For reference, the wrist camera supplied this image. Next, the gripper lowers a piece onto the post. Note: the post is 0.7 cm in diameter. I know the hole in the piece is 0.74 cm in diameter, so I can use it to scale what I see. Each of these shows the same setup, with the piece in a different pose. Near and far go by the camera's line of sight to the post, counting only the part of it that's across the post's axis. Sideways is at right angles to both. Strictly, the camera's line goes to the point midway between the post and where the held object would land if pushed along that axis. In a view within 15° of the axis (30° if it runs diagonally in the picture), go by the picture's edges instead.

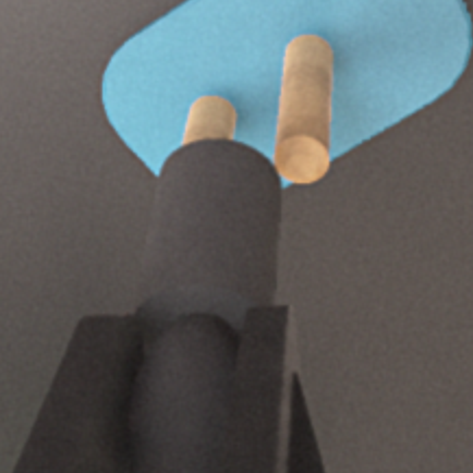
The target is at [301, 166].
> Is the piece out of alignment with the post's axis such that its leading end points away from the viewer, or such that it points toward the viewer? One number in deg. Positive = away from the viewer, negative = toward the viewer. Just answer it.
-7

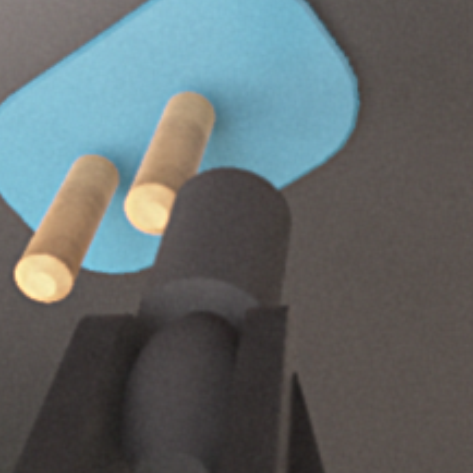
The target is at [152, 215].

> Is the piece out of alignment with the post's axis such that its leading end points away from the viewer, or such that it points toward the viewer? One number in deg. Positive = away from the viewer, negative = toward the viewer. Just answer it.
-2

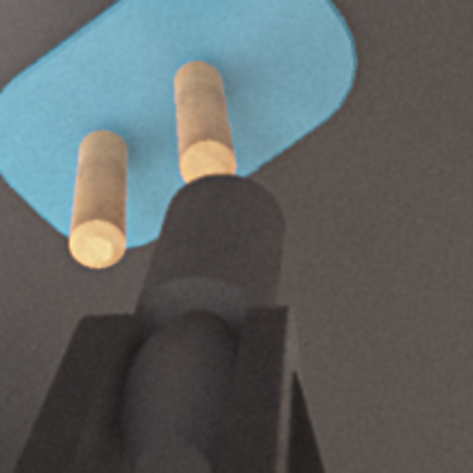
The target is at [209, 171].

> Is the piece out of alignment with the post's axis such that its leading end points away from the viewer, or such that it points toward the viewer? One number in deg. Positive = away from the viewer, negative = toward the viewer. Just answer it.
0

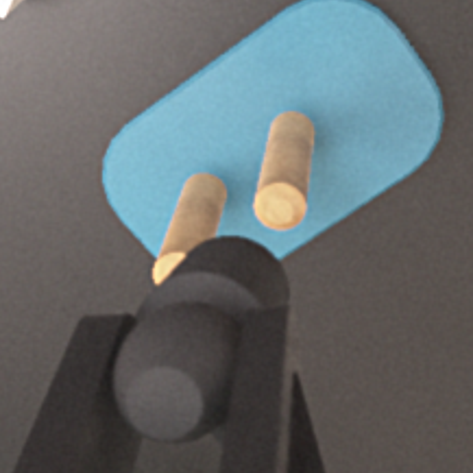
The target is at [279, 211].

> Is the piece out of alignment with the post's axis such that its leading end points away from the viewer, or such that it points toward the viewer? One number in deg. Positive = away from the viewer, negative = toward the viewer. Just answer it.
16

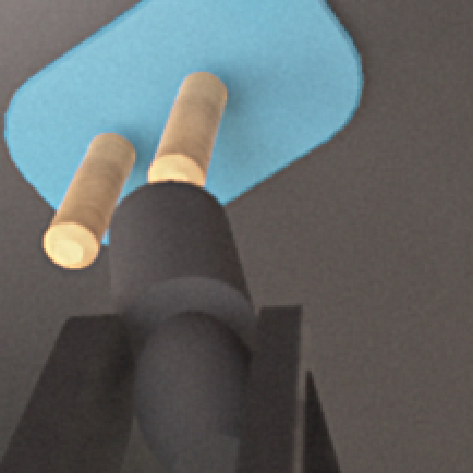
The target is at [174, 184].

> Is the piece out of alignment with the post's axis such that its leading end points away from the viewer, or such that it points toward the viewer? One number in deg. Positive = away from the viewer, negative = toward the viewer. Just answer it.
6

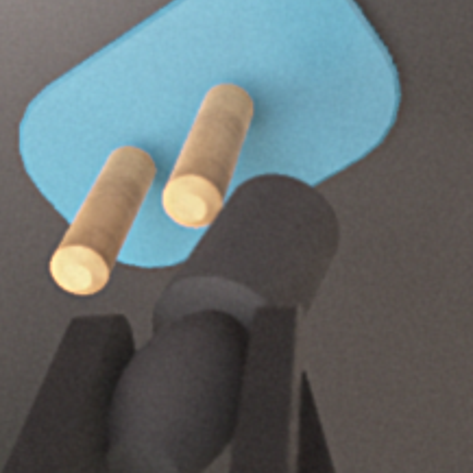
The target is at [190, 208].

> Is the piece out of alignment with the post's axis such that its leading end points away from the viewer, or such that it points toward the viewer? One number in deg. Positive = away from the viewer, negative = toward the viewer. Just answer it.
-3

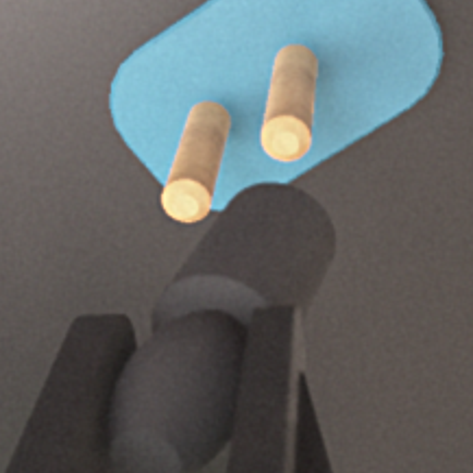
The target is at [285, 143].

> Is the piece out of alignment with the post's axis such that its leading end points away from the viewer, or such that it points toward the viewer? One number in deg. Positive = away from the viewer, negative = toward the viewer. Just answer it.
1

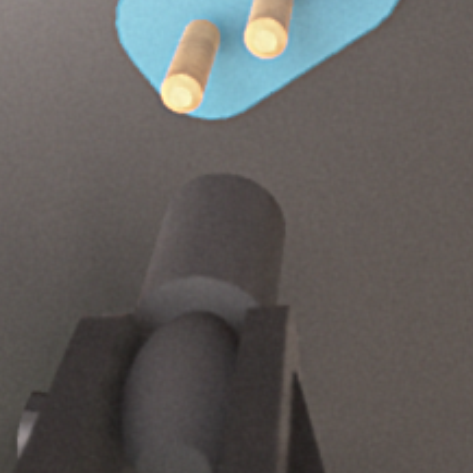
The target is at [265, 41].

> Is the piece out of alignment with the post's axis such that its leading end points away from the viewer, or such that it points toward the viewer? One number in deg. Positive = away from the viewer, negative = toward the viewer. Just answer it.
0
